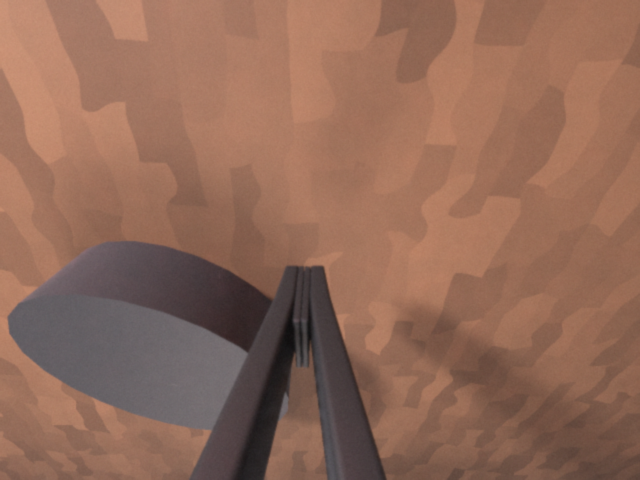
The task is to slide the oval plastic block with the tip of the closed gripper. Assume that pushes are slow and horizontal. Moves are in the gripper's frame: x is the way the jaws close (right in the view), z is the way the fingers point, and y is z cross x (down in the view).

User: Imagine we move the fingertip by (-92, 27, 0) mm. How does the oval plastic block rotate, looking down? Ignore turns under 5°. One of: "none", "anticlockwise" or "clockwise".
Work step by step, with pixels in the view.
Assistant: The push goes from (305, 288) to (103, 333).
In the view, it goes mostly left.
The center of mass is at (181, 343). Projected to the push's height, it's at (168, 369).
The push's line passes above the center of mass.
Pushing left, above the center of mass, turns it counterclockwise.
Answer: anticlockwise

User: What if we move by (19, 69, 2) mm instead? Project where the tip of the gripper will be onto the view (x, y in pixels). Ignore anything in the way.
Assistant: (344, 385)

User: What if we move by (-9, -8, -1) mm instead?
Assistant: (281, 274)

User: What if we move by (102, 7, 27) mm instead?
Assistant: (513, 264)

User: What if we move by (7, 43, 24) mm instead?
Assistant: (322, 318)

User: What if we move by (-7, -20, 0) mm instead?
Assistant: (285, 246)

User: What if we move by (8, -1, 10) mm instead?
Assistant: (324, 271)

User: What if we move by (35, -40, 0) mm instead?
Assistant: (410, 196)
